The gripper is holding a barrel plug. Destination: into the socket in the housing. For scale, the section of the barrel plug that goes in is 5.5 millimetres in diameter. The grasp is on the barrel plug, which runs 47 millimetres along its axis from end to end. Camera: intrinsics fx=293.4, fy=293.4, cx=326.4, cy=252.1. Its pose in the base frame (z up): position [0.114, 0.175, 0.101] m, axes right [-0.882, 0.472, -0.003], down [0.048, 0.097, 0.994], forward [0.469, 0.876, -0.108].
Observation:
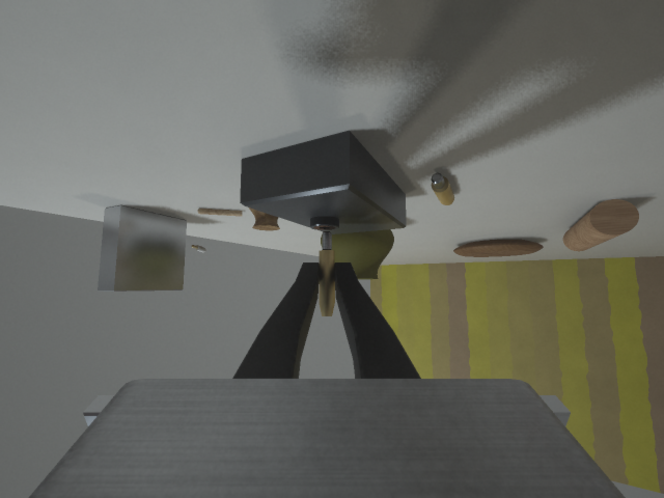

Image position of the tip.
(326, 231)
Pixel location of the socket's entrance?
(324, 227)
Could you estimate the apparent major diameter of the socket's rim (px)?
11 px
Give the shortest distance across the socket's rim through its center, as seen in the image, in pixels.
2 px
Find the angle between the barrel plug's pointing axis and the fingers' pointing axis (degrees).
62°
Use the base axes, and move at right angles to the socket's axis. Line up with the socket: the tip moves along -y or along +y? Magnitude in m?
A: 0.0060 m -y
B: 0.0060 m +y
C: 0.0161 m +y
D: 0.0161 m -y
A
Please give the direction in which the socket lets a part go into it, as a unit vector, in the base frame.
[0.00, 0.00, -1.00]
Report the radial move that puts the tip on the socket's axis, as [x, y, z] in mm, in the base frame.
[-1.8, -6.0, 0.0]
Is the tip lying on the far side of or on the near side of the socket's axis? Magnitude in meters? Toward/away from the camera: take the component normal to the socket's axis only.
Hard to tell from this view: probably between 0.0020 m to the near side and 0.0110 m to the far side. A closer look or another angle would help.
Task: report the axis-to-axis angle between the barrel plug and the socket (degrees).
1°
